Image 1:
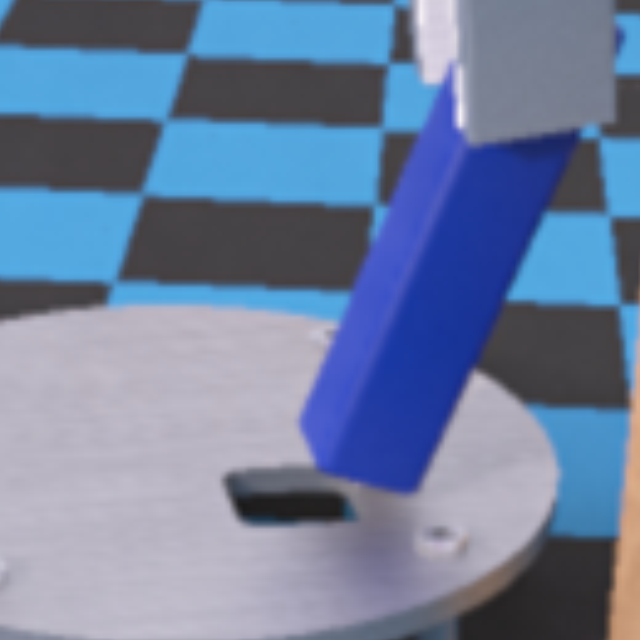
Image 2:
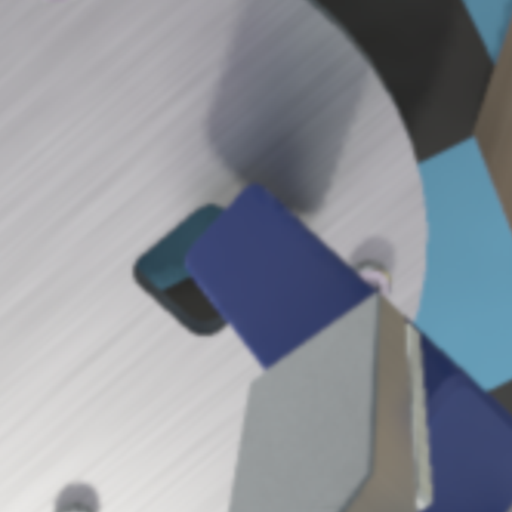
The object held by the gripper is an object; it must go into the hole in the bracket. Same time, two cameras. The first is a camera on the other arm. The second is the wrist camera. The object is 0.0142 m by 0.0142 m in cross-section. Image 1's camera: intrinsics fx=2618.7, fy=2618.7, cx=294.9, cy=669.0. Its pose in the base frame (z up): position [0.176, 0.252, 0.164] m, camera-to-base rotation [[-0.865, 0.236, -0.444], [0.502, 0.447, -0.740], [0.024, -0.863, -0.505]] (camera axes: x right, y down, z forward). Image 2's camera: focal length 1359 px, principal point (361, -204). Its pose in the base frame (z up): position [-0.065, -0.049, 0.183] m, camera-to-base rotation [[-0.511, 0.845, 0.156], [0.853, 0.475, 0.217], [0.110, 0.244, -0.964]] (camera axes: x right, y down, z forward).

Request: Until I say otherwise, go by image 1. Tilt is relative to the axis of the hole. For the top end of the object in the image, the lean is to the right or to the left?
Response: right

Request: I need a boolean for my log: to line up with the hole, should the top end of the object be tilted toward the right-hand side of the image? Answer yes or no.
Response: no

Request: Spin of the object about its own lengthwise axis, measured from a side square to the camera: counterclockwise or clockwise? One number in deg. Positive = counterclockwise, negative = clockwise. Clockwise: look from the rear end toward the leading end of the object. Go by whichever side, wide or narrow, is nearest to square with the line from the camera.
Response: 22.2

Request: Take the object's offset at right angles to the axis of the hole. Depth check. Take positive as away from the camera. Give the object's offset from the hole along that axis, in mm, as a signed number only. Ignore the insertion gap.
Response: +1.9

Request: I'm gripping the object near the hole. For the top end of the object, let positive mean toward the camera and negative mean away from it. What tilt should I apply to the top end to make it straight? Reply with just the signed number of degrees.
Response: 3.0

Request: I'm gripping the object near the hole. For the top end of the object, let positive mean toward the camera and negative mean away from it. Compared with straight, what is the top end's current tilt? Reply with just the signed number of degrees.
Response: -3.0

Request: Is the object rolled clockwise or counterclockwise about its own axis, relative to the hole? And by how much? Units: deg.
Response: 0.2° clockwise

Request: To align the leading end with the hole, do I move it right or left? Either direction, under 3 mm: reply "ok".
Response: left

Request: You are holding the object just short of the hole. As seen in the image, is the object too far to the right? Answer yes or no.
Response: Yes
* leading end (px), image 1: (355, 461)
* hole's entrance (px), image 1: (293, 495)
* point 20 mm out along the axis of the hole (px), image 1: (297, 344)
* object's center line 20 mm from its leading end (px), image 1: (418, 318)
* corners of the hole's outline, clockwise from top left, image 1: (217, 470), (343, 462), (372, 520), (241, 529)
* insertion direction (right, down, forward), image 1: [-0.02, 0.86, 0.51]
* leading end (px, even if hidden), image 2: (250, 250)
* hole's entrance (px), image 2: (208, 271)
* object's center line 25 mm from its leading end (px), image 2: (317, 323)
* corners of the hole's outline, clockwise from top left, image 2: (122, 270), (212, 195), (292, 271), (203, 345)
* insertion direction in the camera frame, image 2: [-0.11, -0.24, 0.96]
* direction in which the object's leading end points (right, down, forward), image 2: [-0.38, -0.03, 0.92]
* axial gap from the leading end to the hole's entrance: 3.9 mm
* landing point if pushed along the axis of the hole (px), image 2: (249, 234)
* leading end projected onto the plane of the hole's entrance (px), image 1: (354, 490)
